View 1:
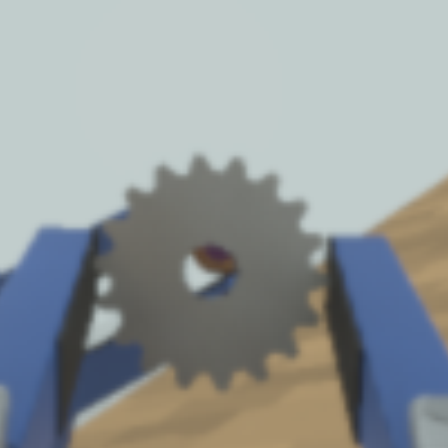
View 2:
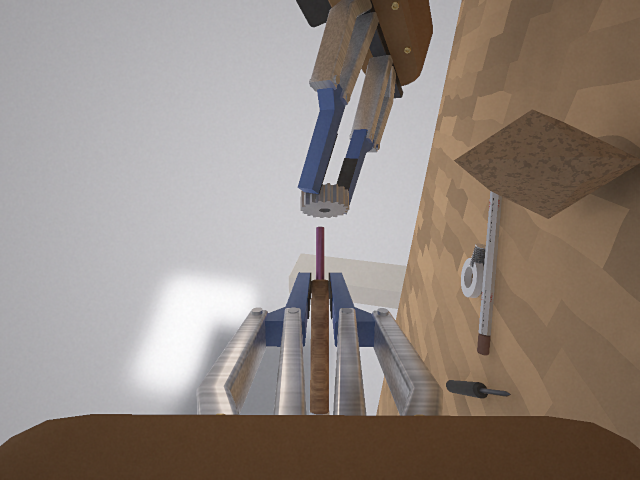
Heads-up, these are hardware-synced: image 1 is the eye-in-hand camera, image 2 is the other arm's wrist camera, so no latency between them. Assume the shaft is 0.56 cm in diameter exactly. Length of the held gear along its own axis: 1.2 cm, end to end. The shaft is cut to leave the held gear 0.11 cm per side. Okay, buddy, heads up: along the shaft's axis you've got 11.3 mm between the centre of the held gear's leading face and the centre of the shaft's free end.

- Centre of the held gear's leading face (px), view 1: (210, 270)
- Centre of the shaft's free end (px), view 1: (220, 243)
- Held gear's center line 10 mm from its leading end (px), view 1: (210, 271)
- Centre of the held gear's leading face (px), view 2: (324, 210)
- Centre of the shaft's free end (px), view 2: (320, 227)
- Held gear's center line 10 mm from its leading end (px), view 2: (324, 196)
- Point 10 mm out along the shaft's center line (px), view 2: (320, 213)
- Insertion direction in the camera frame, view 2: [0.00, 0.97, -0.25]
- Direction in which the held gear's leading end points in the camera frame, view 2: [-0.01, 0.97, -0.25]
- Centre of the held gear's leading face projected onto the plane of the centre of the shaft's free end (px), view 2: (324, 226)
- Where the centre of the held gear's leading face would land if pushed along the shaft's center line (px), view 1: (211, 269)
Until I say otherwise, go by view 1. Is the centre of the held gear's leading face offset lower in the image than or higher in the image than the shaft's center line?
Lower
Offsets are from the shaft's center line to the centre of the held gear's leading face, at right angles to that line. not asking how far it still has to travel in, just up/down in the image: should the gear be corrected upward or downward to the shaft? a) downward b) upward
b
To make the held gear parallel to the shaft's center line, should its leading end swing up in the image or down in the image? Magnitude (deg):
0.0°
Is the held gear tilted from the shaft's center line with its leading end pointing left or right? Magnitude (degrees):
0.1° left
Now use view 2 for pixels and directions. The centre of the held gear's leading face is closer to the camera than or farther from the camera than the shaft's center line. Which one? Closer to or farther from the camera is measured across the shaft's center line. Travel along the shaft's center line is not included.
Closer
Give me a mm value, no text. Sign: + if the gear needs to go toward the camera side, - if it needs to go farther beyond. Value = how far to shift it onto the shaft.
-3.2
